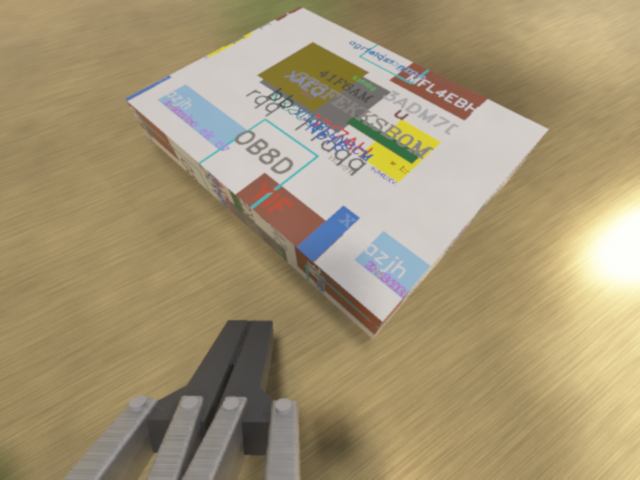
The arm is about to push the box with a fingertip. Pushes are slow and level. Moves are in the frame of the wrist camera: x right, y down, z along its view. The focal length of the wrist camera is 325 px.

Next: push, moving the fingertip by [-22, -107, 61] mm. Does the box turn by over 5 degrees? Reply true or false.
true
